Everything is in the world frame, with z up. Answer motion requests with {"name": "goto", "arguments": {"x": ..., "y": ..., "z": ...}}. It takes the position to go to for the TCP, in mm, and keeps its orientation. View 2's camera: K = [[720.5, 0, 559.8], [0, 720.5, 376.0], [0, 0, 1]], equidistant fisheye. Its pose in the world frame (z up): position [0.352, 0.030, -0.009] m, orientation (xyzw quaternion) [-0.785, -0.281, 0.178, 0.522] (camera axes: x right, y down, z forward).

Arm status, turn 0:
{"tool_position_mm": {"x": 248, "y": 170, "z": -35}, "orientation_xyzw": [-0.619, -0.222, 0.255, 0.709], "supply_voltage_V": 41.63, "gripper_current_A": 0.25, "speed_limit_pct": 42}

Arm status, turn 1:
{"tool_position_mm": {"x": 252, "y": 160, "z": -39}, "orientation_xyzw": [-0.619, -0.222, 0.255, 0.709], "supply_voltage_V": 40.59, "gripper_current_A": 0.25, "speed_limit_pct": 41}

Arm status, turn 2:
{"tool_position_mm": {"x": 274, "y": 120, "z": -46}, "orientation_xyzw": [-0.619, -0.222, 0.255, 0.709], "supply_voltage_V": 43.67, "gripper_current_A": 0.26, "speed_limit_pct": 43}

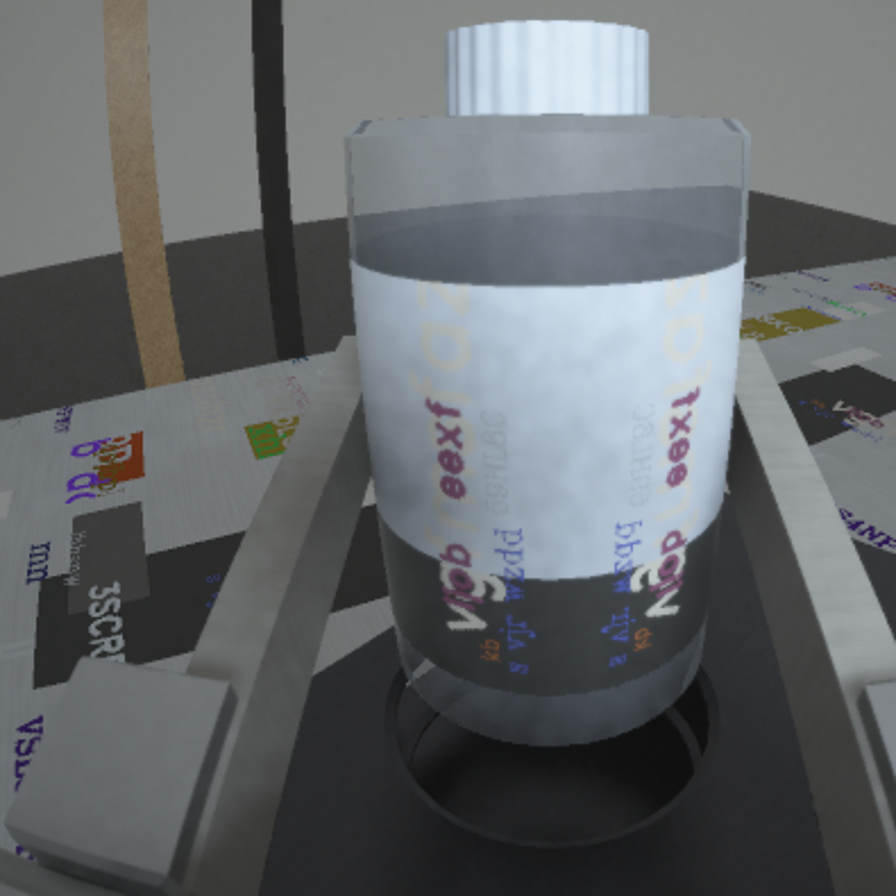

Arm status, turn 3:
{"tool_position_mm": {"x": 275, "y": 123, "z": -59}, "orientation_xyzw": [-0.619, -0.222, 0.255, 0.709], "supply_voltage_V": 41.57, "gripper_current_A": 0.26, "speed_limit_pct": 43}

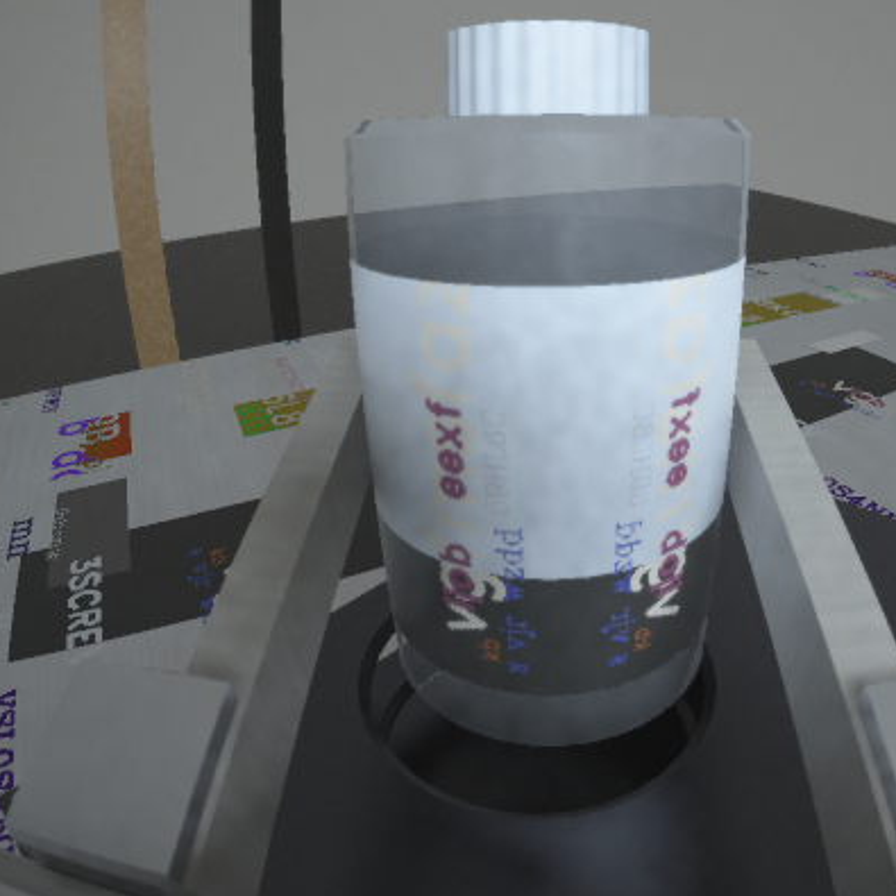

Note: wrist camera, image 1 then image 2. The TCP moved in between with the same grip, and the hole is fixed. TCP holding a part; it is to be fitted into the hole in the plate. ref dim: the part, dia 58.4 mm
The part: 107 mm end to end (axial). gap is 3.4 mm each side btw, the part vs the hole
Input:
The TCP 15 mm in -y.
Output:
{"name": "goto", "arguments": {"x": 275, "y": 108, "z": -59}}
